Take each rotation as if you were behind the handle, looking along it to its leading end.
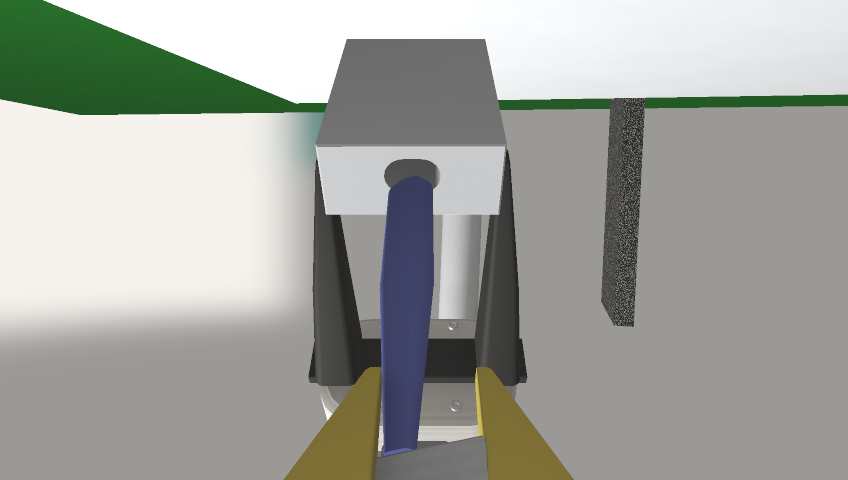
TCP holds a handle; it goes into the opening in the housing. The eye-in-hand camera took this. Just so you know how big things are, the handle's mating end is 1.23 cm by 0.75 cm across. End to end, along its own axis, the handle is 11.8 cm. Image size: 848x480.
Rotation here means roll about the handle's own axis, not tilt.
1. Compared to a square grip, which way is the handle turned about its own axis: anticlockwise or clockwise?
Anticlockwise
